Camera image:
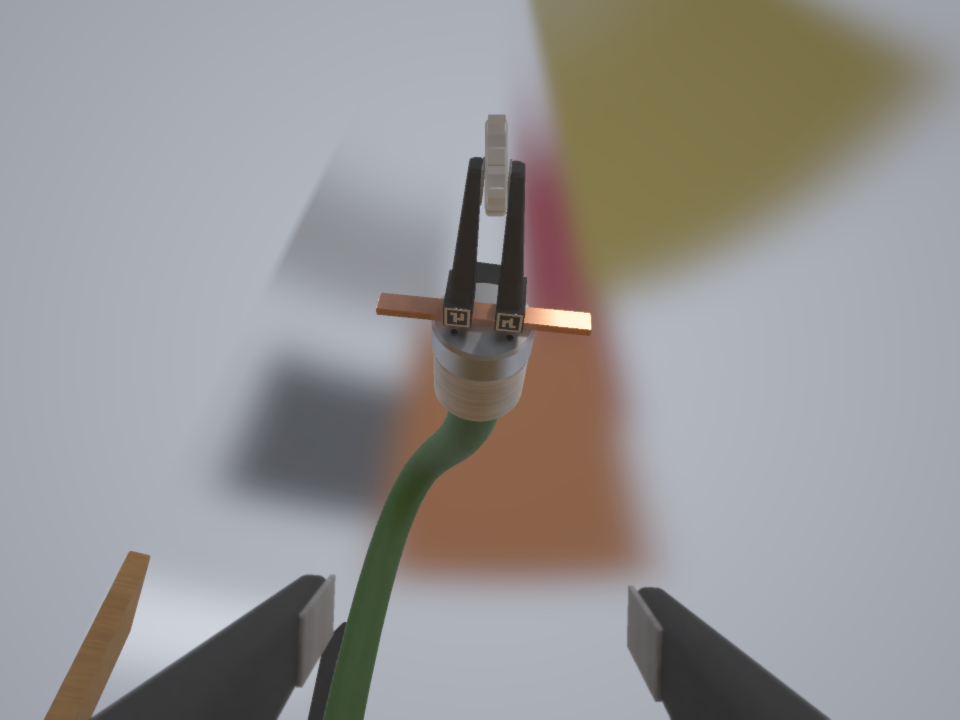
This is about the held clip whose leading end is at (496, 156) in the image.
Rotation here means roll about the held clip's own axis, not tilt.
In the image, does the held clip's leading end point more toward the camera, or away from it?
toward
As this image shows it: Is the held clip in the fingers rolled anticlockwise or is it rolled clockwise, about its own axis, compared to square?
anticlockwise
